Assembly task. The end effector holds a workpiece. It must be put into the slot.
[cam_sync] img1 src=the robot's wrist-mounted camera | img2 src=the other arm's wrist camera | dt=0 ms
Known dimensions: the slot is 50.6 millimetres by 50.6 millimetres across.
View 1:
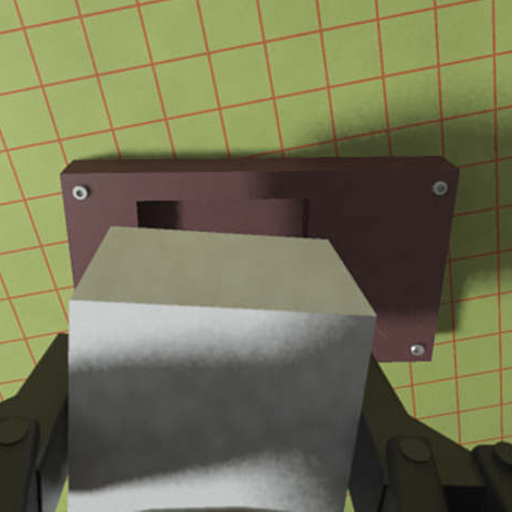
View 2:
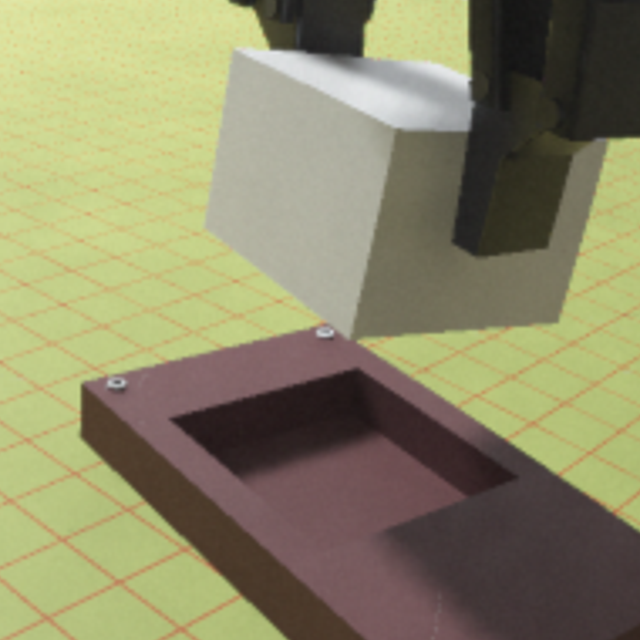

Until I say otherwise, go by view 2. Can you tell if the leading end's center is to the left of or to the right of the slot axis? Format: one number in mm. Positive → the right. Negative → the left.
1.9
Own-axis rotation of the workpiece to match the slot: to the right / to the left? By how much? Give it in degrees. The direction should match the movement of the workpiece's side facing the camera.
right, 5°
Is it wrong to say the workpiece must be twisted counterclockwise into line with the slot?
No
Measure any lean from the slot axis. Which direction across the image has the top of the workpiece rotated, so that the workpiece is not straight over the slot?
Right
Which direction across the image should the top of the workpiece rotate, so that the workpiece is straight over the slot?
Left
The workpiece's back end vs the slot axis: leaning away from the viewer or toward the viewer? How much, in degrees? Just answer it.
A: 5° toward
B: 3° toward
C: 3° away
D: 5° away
C
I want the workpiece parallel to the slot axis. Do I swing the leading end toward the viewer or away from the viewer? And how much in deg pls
away, 3°
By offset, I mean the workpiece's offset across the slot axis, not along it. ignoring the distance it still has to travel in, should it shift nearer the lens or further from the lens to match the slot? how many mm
nearer the lens, 5.8 mm
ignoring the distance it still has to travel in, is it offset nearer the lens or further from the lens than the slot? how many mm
further from the lens, 5.8 mm
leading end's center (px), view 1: (213, 330)
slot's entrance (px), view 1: (224, 276)
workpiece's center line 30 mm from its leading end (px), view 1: (214, 416)
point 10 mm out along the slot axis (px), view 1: (224, 293)
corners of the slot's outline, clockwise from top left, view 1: (136, 200), (309, 198), (302, 343), (146, 346)
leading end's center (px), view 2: (379, 273)
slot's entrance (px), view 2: (343, 447)
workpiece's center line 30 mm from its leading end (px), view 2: (413, 120)
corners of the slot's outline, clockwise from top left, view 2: (167, 418), (357, 367), (519, 477), (323, 552)
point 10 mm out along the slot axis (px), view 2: (350, 403)
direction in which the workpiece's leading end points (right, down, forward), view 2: [-0.11, 0.86, 0.50]
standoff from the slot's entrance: 35.3 mm
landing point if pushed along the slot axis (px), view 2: (355, 435)
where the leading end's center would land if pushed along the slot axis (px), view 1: (215, 260)
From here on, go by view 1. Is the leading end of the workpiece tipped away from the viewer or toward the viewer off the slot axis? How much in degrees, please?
away, 5°
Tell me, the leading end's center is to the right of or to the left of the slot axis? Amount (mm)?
left, 2.9 mm
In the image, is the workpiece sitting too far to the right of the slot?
No
